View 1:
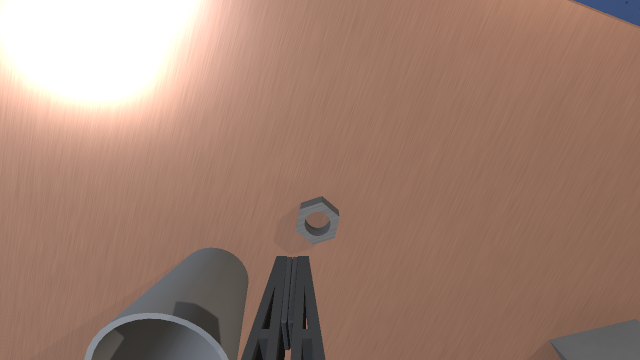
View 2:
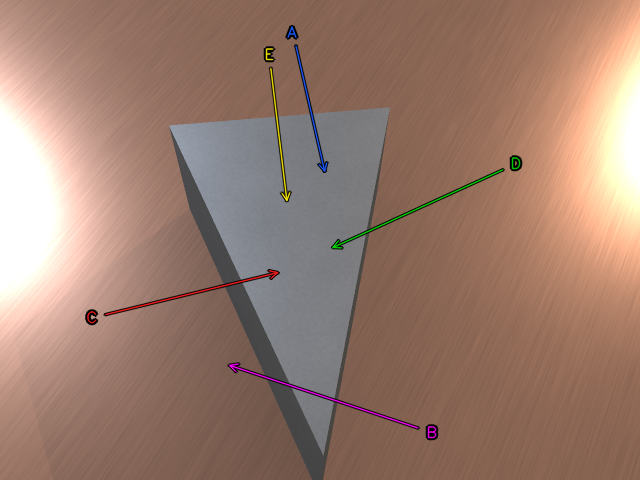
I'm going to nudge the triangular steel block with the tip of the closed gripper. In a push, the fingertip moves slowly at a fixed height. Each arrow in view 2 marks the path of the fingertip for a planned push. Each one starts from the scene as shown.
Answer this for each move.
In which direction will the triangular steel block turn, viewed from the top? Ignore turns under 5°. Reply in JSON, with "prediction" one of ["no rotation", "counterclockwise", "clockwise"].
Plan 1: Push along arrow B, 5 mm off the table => {"prediction": "clockwise"}
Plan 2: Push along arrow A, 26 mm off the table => {"prediction": "clockwise"}
